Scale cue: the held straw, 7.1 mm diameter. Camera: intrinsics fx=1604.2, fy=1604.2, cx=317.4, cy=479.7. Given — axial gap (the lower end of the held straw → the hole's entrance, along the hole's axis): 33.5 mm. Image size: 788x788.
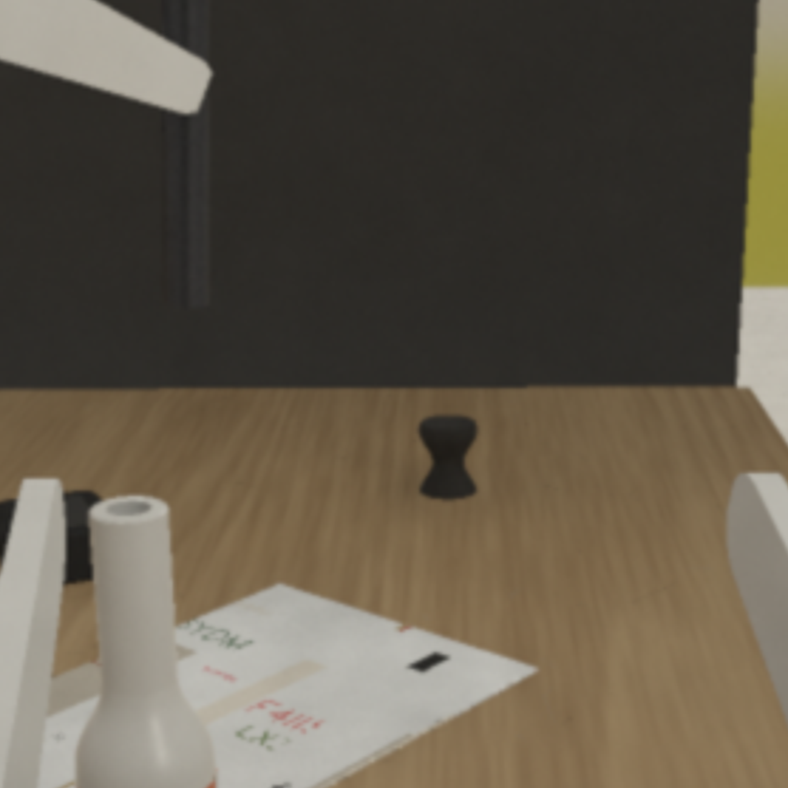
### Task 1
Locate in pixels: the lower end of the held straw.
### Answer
(185, 303)
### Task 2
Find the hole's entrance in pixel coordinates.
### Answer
(128, 508)
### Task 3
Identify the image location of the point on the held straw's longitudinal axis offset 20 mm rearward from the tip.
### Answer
(185, 177)
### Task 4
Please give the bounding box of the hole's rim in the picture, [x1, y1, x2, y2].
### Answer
[105, 500, 151, 515]
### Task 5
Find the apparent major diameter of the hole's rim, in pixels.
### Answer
47
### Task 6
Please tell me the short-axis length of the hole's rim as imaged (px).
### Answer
15
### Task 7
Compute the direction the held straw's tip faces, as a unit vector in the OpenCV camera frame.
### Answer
[-0.02, 0.95, 0.32]
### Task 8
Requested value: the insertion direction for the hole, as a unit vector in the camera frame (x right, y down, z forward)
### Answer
[0.03, 0.95, 0.31]
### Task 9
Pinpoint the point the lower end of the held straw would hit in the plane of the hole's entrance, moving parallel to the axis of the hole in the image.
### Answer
(196, 501)
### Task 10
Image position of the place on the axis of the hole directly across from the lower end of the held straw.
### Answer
(115, 308)
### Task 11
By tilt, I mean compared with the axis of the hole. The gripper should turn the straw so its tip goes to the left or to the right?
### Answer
So the tip goes to the right.
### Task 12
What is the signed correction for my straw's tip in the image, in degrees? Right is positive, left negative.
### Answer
2.7°
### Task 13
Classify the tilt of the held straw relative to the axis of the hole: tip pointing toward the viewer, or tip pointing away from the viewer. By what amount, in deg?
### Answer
0.8° away
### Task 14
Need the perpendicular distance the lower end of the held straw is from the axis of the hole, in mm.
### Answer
11
